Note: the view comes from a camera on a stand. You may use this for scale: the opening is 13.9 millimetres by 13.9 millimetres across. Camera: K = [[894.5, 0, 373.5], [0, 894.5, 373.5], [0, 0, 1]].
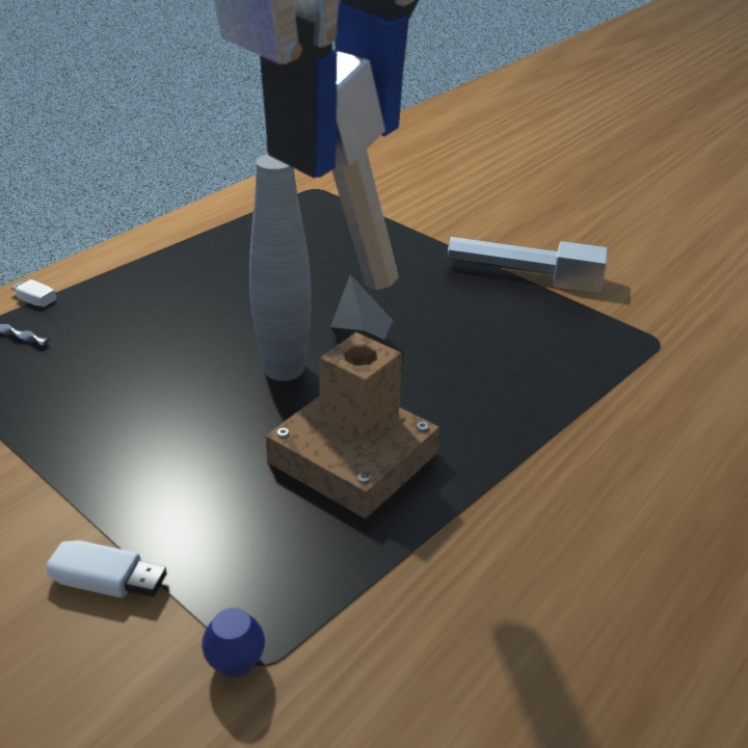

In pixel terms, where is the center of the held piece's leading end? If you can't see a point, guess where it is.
x=381, y=277
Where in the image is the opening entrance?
x=360, y=354
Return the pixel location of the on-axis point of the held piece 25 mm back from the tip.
x=368, y=230
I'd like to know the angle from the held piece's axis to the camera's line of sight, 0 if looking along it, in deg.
46
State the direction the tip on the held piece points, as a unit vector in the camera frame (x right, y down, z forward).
[0.20, 0.62, 0.76]
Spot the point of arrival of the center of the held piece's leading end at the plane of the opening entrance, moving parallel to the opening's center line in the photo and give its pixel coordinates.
x=378, y=363
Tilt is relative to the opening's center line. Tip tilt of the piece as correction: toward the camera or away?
As correction, the tip should be tilted 15° toward the camera.
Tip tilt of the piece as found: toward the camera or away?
As found, the tip is tilted 15° away from the camera.
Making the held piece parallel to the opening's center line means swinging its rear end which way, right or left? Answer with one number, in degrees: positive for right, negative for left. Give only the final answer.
12
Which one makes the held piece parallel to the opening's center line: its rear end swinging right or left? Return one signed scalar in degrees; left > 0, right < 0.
-12
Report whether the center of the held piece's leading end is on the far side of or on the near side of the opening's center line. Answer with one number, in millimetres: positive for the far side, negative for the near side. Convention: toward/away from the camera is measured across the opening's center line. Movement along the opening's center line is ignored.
-5.7
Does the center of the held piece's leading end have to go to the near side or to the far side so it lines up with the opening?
Far side
